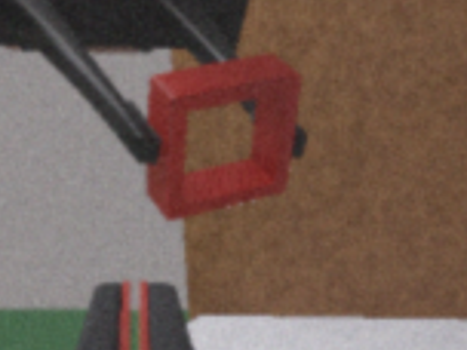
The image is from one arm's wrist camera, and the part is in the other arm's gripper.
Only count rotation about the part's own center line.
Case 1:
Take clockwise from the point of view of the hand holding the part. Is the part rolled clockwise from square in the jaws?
Yes
